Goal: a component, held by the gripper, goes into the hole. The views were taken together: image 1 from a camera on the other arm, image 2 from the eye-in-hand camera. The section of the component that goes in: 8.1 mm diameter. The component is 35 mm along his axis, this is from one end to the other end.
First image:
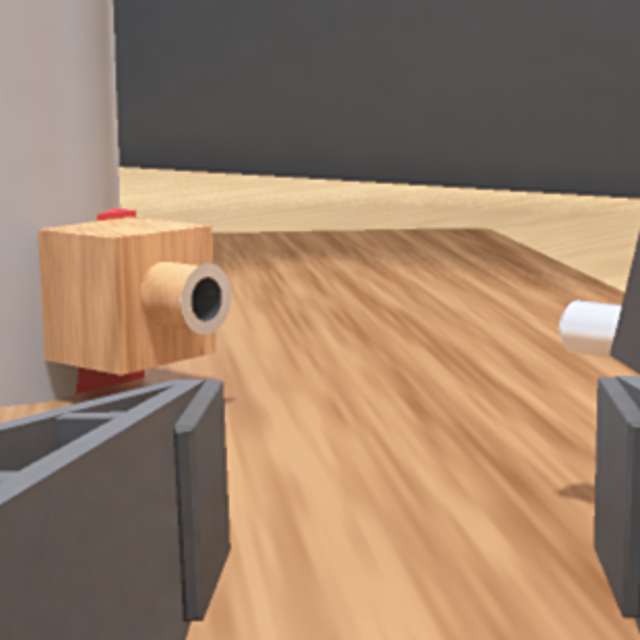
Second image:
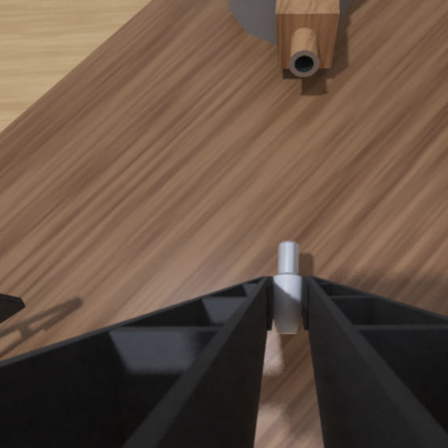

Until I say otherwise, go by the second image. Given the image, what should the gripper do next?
Move the component 7 mm right and 6 mm away from the camera. Then slide it straight in.
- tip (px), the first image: (568, 326)
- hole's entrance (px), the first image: (206, 299)
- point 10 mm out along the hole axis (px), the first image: (244, 304)
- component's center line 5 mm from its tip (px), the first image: (596, 329)
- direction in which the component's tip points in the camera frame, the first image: [-0.78, -0.16, 0.60]
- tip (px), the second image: (288, 242)
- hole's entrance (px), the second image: (304, 64)
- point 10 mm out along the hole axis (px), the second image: (304, 83)
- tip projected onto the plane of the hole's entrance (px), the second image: (288, 53)
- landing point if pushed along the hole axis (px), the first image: (180, 275)
